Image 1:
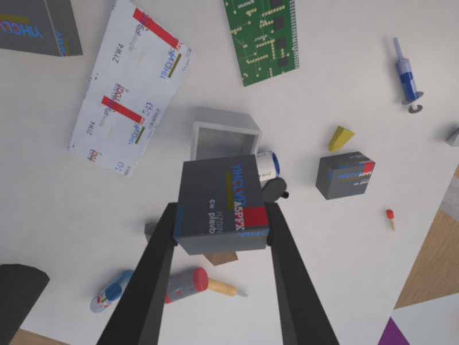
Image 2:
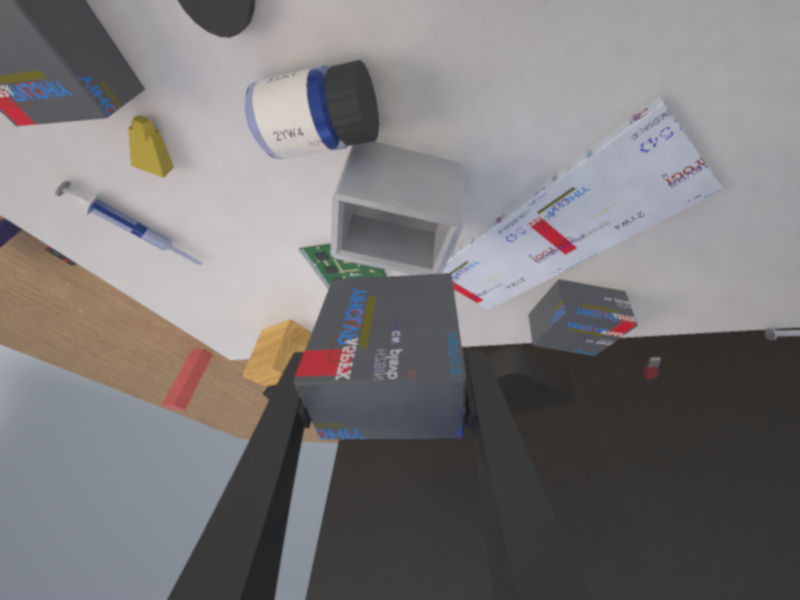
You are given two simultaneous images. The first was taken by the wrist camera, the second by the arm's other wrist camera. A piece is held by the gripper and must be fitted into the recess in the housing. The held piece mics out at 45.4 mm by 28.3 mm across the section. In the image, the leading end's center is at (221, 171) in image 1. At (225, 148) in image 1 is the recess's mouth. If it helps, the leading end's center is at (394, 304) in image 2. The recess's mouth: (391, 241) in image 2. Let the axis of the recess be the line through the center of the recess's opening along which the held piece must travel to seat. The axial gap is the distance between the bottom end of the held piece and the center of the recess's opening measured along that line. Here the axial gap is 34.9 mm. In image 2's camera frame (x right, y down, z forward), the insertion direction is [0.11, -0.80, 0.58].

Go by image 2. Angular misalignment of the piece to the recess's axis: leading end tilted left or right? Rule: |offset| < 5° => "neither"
neither

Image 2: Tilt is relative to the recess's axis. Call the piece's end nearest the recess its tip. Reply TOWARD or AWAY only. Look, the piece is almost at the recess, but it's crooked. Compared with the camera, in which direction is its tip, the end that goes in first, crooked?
AWAY

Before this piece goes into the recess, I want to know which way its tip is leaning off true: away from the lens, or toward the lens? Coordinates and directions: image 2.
Away from the lens

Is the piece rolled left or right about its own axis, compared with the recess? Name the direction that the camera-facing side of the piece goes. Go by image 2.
left

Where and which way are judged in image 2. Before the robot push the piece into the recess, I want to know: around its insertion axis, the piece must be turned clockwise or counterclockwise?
Clockwise

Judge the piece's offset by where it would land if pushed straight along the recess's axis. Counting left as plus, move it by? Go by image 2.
5.7 mm

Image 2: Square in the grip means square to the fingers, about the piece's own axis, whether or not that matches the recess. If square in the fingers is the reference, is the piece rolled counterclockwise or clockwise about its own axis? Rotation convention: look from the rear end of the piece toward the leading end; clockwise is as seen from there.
counterclockwise
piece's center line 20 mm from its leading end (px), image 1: (222, 195)
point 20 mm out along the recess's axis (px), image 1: (227, 160)
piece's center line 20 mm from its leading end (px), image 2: (391, 339)
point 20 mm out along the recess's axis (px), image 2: (386, 274)
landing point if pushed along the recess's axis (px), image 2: (404, 243)
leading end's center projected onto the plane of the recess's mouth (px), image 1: (218, 148)
